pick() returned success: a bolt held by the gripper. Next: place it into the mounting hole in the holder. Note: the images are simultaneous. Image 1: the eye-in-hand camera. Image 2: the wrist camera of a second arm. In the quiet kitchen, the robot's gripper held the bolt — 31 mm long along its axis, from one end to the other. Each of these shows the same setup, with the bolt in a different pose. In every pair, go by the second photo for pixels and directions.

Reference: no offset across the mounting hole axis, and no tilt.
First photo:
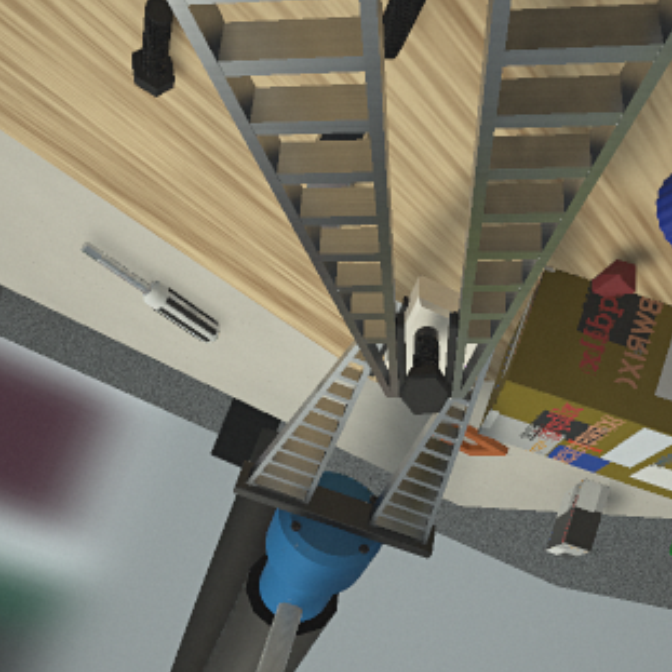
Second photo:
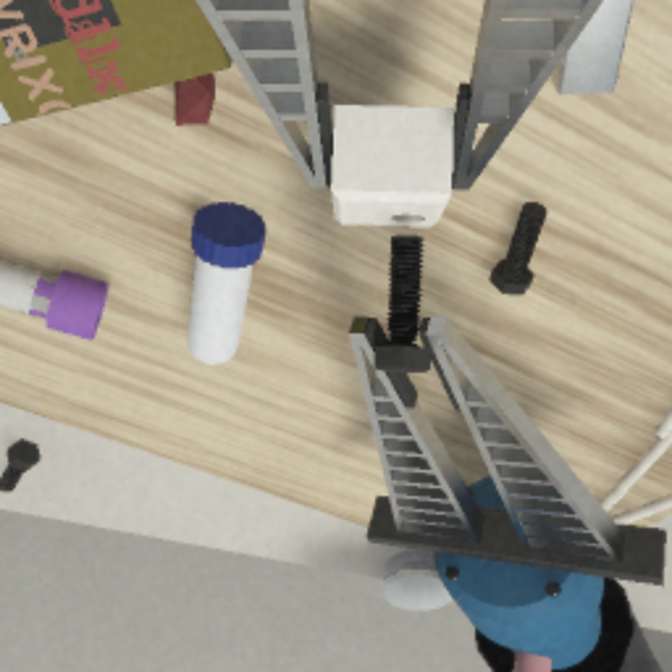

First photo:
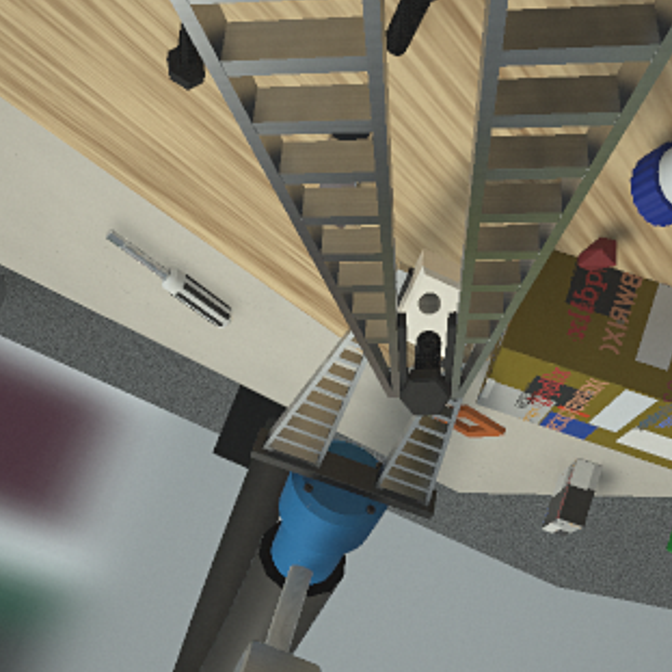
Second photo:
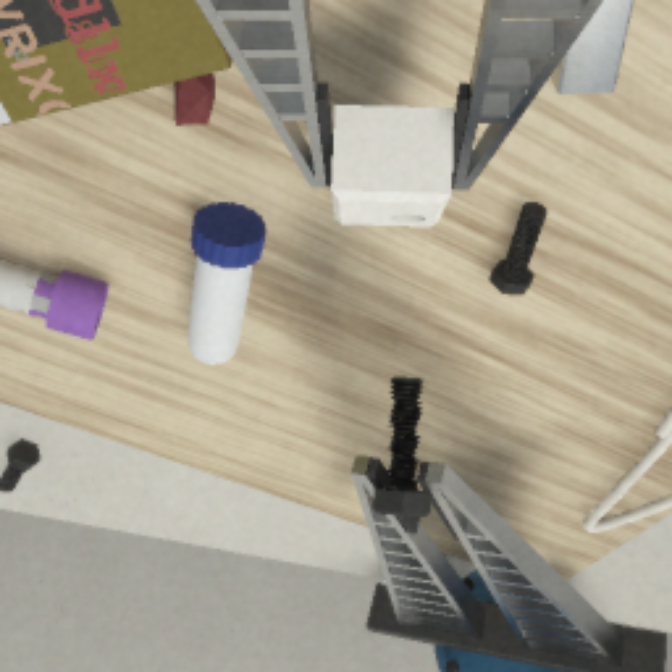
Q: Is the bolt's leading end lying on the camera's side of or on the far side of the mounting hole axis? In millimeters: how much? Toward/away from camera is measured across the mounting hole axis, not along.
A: far side, 3 mm

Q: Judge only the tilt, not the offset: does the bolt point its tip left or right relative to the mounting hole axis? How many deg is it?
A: 0°

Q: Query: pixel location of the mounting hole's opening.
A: (408, 218)

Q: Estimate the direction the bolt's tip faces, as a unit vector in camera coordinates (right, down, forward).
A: [0.06, -0.99, 0.13]

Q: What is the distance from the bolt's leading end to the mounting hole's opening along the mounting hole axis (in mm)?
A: 37 mm

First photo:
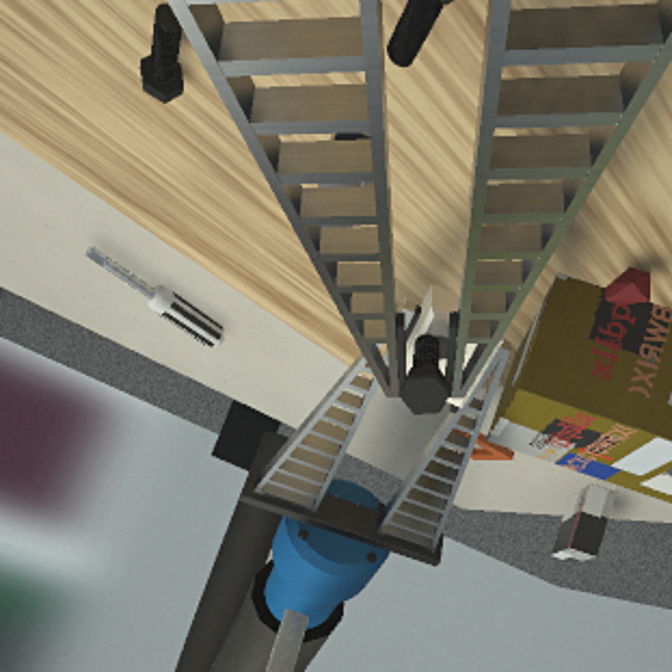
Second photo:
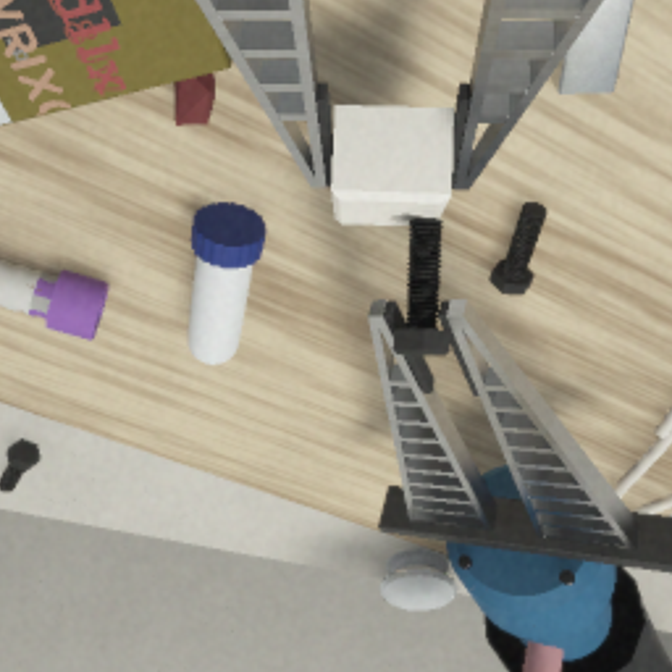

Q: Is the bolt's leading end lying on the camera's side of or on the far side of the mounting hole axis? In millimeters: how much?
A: 0 mm

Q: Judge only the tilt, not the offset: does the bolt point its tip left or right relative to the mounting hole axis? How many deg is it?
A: 0°

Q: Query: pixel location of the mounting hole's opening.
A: (408, 218)

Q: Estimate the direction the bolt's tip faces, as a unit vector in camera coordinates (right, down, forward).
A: [0.05, -1.00, 0.06]

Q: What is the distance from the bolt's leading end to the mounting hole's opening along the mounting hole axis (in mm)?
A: 0 mm

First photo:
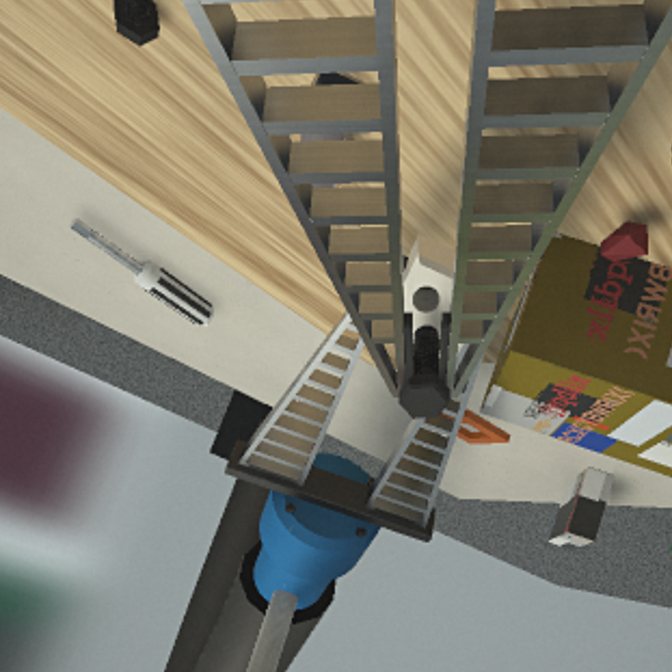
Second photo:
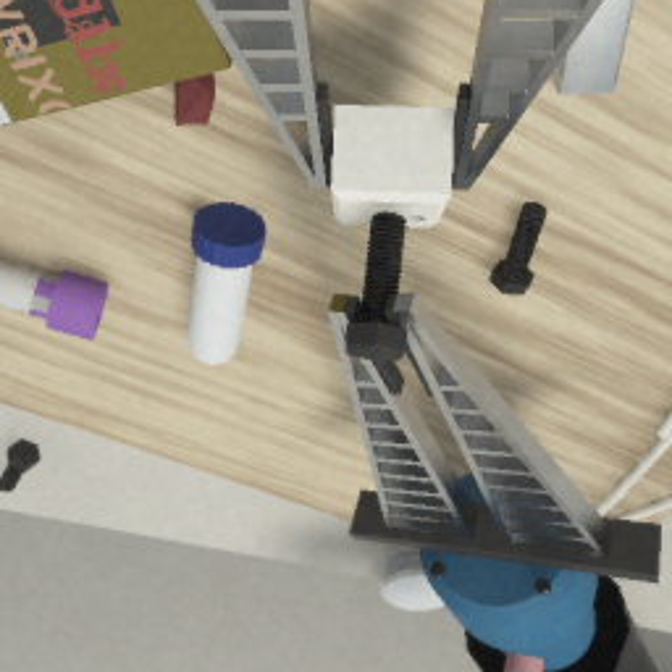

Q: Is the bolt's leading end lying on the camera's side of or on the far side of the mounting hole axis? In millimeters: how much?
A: camera's side, 9 mm

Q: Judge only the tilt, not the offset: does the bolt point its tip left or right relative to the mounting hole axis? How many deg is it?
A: right, 3°

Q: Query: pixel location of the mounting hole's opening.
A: (408, 218)

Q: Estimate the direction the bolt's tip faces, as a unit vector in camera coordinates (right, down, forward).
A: [0.12, -0.97, 0.22]

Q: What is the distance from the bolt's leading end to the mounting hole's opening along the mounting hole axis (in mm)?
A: 2 mm

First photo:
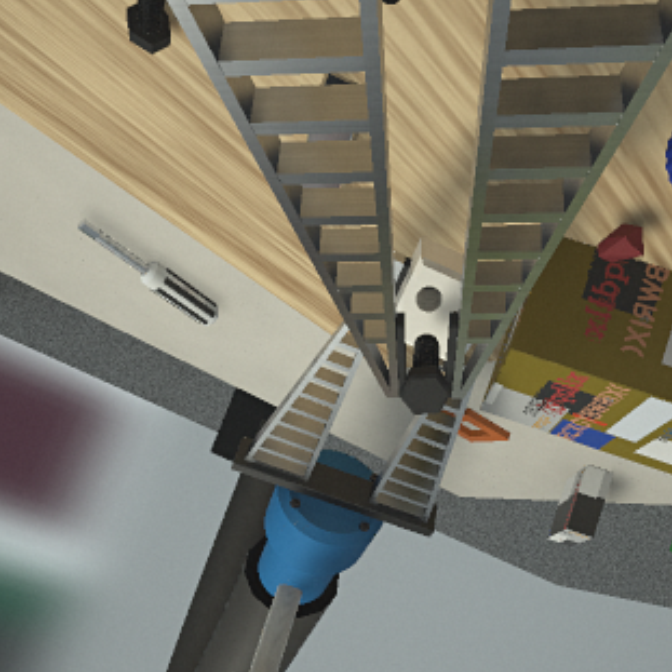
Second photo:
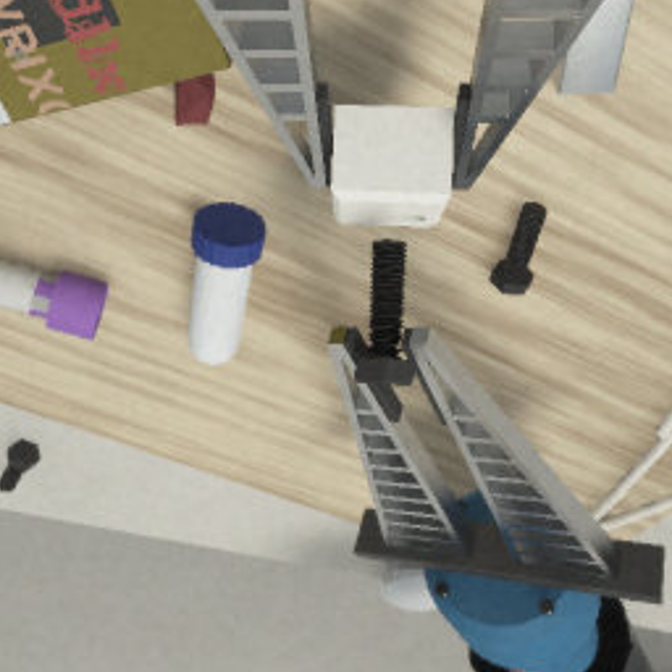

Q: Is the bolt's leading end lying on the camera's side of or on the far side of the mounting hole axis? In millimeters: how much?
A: camera's side, 11 mm

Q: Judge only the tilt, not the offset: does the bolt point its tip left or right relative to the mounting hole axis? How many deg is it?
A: 0°

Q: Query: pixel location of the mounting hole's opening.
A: (408, 218)

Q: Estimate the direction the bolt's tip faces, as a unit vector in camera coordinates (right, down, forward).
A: [0.05, -1.00, 0.06]

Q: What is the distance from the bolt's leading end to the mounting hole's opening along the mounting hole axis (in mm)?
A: 8 mm
